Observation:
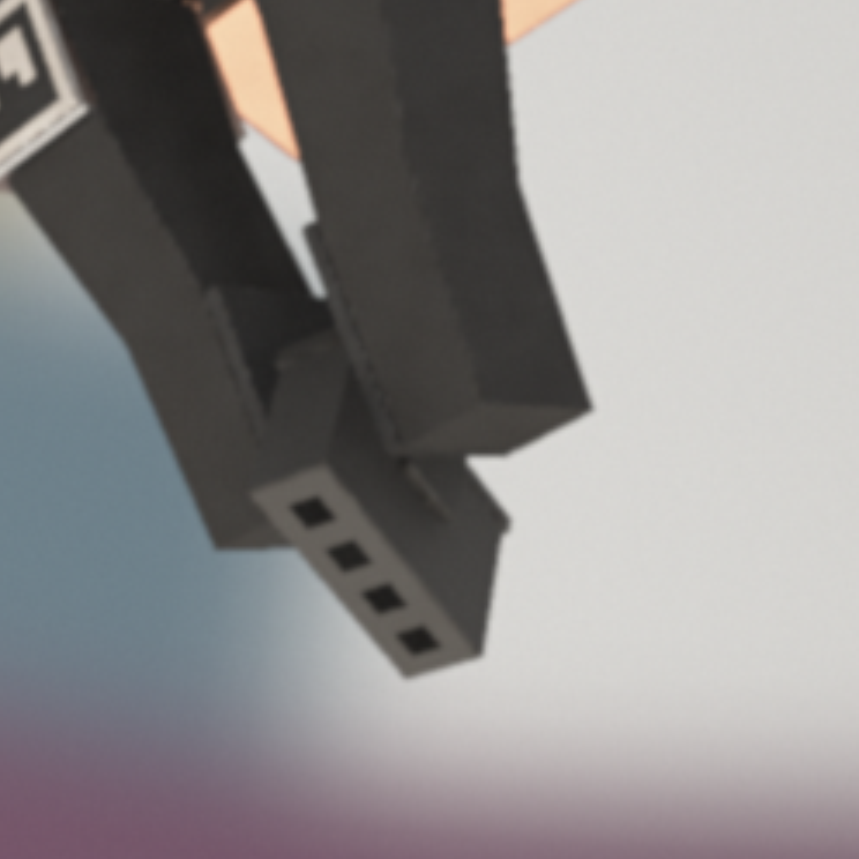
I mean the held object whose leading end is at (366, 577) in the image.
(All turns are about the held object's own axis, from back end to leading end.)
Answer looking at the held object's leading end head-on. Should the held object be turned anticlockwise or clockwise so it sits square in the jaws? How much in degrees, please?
anticlockwise, 8°

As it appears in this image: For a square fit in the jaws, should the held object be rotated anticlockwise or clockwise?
anticlockwise

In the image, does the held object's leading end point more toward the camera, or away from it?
toward

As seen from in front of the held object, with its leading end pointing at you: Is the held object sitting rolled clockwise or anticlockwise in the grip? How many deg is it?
clockwise, 8°

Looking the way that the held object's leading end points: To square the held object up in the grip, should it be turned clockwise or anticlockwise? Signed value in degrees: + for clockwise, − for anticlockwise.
8
